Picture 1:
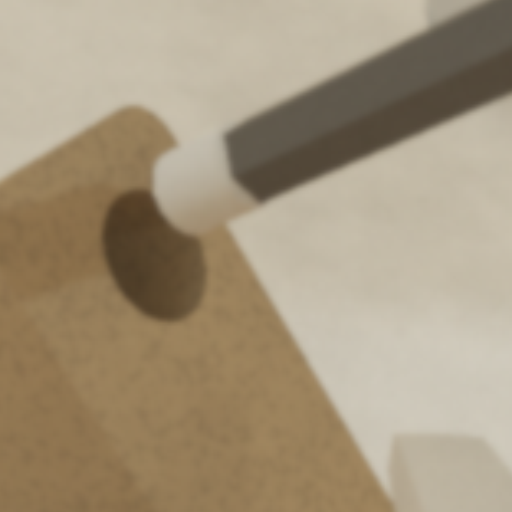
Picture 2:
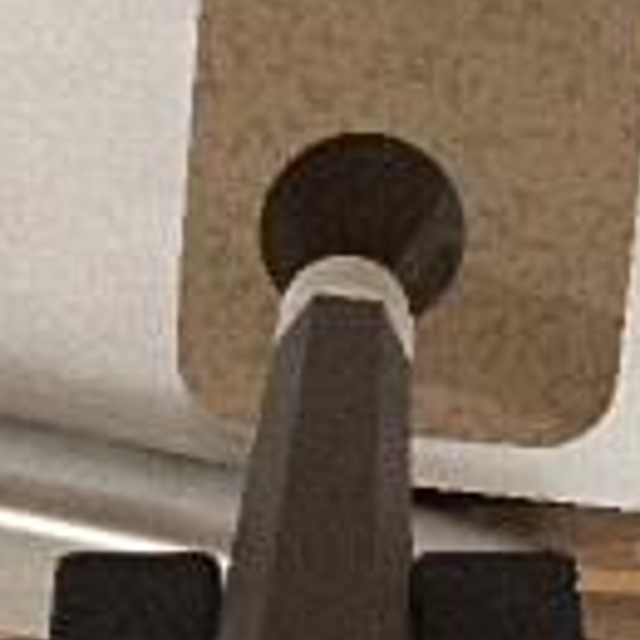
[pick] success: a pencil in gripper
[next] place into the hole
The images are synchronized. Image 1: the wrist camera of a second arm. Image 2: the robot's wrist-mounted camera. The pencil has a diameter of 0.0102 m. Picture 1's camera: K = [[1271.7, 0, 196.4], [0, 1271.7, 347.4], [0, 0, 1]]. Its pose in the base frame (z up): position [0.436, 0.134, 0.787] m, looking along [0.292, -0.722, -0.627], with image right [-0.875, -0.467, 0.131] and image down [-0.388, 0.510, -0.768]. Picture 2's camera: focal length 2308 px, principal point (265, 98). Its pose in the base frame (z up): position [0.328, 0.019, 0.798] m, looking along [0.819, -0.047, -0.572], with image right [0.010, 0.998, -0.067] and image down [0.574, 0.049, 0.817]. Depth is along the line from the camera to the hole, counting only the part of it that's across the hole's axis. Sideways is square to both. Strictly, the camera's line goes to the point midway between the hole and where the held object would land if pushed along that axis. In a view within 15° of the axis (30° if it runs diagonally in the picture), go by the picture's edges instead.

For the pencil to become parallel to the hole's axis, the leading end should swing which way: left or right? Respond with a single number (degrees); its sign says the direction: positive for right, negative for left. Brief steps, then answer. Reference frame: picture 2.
Leading end at (345, 315)
50 mm back along its center line: (324, 530)
If it were straight, that would be at (359, 553)
The difference has a component of 35.0 px left
At about 17.31 px/mm, that's 35.0 / 17.31 = 2.0 mm
Its back end leans asin(2.0 / 50) = 2° that way, so its leading end points right
So: -2

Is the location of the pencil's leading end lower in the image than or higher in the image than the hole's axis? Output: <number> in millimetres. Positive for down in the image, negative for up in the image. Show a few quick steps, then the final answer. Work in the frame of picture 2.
Leading end at (345, 315), hole at (362, 233)
Gap along the axis ≈ 7.0 mm
Pushed straight in, it lands at (344, 291)
Its miss has a component of 58.6 px down in the image
Scale that way ≈ 11.84 px/mm
Offset = 58.6 / 11.84 = 4.9 mm
So: 4.9

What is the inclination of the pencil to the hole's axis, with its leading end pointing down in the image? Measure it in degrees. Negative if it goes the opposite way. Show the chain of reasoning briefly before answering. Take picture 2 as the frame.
Leading end at (345, 315)
50 mm back along its center line: (324, 530)
If it were straight, that would be at (359, 553)
The difference has a component of 22.3 px up in the image
At about 16.4 px/mm, that's 22.3 / 16.4 = 1.4 mm
Its back end leans asin(1.4 / 50) = 2° that way, so its leading end points down in the image
So: 2
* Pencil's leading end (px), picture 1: (178, 196)
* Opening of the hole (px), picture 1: (156, 255)
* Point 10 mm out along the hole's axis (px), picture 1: (213, 228)
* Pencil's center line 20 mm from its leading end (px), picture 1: (311, 133)
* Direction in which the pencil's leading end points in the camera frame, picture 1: [-0.72, 0.26, 0.64]
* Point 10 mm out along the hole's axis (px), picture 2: (365, 264)
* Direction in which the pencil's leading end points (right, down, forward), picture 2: [0.06, -0.16, 0.99]
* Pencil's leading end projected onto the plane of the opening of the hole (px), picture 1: (139, 216)
